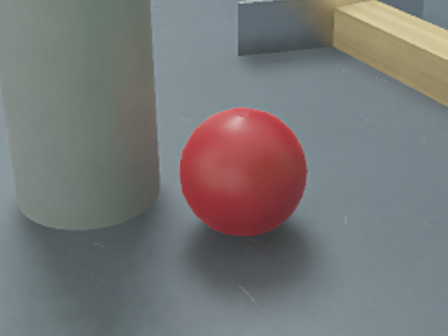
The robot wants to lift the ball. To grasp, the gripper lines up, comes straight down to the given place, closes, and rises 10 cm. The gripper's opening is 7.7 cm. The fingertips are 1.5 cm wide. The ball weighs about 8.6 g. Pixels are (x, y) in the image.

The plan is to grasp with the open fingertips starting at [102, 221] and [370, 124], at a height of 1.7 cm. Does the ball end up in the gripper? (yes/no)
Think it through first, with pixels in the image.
Way in: clear.
The fingers overlap it by 1.3 cm from their tips.
Width at the pads: 2.9 cm
Once gripped, the pads press on it about 10° from head-on.
Weight: about 8.6 g
Center of mass: [243, 171], 0.2 cm horizontally from the middle of where it's gripped
The pads can hold that.
Answer: yes
